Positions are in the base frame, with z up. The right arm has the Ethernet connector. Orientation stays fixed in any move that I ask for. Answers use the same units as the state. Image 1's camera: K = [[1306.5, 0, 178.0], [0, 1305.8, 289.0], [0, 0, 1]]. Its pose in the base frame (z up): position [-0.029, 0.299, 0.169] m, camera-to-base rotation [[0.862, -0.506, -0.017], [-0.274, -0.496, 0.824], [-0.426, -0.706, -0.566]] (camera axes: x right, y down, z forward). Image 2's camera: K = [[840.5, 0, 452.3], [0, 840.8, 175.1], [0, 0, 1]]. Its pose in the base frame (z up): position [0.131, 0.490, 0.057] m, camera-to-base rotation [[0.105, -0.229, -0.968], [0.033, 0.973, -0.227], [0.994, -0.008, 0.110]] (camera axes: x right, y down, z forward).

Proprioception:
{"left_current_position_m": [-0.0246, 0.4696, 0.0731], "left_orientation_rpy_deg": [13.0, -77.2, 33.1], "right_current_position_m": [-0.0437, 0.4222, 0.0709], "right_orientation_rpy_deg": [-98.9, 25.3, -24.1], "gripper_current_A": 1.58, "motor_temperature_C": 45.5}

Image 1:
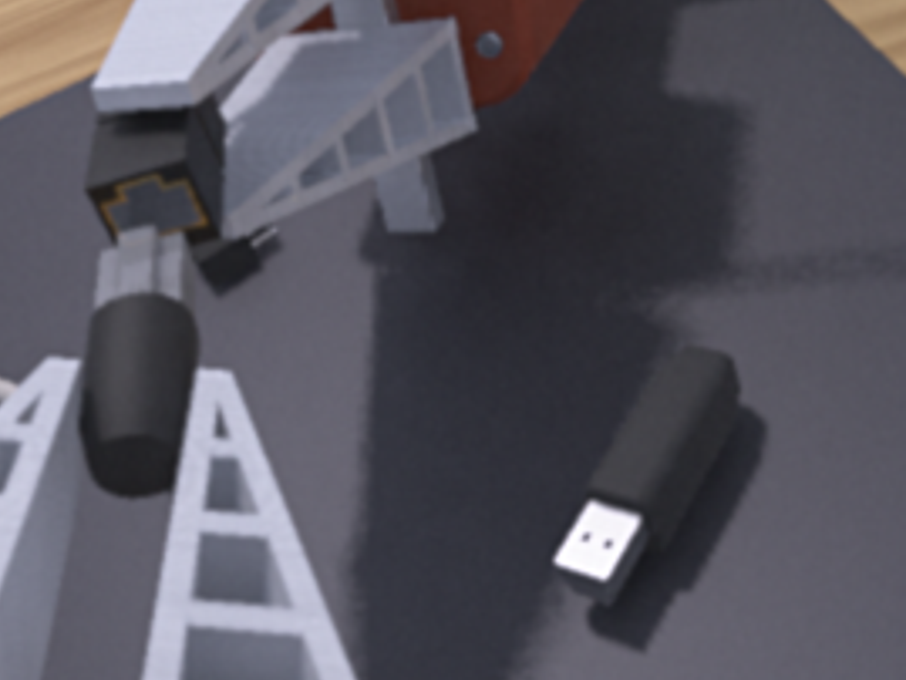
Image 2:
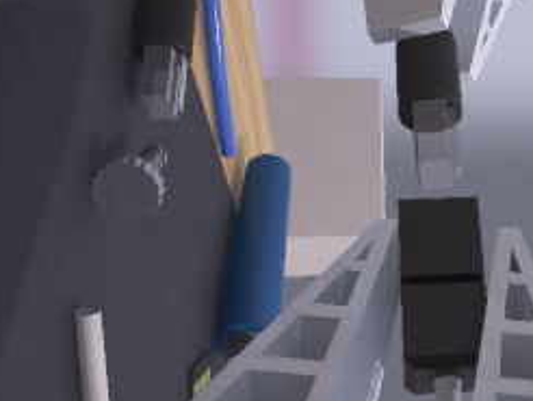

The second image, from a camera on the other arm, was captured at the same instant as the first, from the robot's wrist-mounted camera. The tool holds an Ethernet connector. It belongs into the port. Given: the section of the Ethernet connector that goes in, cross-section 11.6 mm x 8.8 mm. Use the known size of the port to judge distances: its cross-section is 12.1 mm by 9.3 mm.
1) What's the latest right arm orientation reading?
[-98.9, 25.3, -24.1]
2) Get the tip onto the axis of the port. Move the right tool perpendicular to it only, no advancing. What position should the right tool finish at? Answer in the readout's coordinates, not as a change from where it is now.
[-0.0437, 0.4222, 0.0709]
